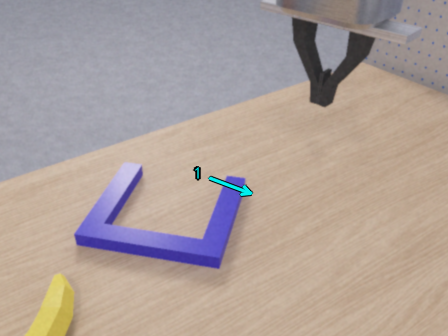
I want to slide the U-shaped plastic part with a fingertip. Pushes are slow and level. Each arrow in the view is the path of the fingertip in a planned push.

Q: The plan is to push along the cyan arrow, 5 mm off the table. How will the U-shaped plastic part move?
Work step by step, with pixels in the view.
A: The push goes from [210, 178] to [250, 193].
In the view, it goes mostly right.
The center of mass is at [161, 218].
The push's line passes above the center of mass.
Pushing right, above the center of mass, turns it clockwise.
Answer: It slides, and turns clockwise by about 20° (seen from above).
